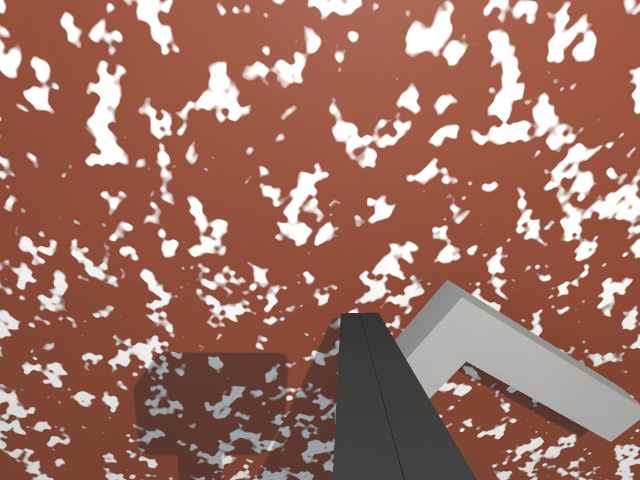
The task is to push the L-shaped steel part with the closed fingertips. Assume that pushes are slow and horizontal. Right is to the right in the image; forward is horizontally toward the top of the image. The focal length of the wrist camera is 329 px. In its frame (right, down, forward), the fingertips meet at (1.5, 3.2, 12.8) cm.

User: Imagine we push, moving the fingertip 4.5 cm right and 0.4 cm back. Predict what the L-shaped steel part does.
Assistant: It slides, and turns clockwise by about 15° (seen from above).
